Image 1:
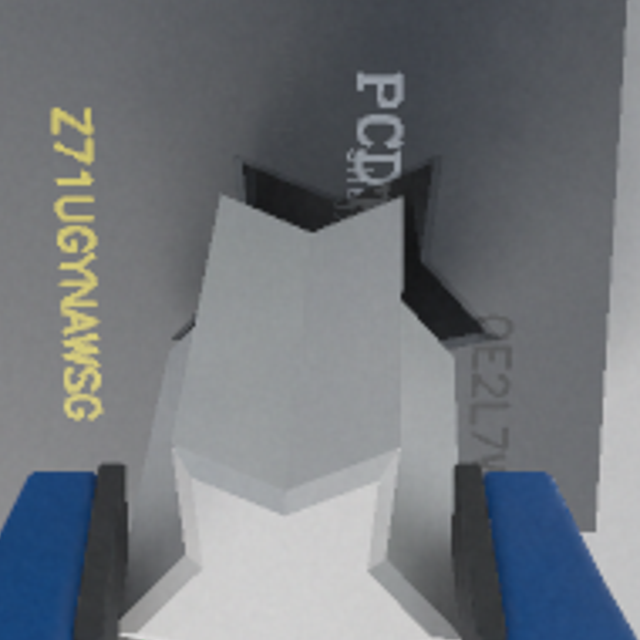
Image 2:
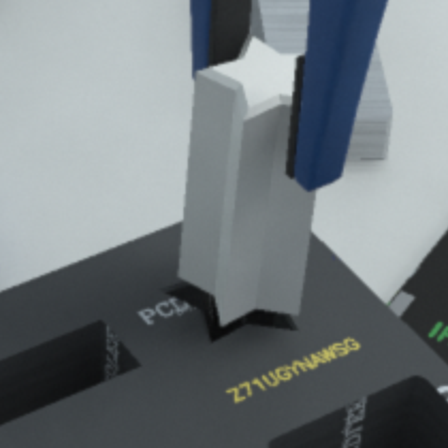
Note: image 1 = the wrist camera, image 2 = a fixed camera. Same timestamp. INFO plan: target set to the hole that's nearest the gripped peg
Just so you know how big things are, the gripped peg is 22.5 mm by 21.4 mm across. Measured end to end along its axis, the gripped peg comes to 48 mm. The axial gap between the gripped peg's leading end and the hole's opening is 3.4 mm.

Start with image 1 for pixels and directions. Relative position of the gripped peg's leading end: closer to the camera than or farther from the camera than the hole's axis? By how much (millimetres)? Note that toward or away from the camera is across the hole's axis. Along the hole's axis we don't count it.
0.1 mm farther
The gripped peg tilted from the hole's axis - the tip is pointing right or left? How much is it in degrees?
2° right
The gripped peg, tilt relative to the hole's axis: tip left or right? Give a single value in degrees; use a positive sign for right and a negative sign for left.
2
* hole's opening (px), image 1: (336, 288)
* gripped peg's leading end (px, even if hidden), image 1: (311, 306)
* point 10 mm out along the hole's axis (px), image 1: (338, 336)
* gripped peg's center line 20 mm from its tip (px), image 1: (302, 410)
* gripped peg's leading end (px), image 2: (244, 287)
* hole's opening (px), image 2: (236, 295)
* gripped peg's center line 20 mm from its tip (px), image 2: (254, 202)
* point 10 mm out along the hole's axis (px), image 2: (239, 252)
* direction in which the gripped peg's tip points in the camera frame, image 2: [-0.08, 0.71, 0.70]
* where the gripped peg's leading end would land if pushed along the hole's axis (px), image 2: (243, 301)
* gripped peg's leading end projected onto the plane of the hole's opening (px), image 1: (311, 290)
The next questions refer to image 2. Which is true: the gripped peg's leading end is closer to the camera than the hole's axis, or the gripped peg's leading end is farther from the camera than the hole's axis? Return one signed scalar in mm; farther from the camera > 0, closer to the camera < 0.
-1.5
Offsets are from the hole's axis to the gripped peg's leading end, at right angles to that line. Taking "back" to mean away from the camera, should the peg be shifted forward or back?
back
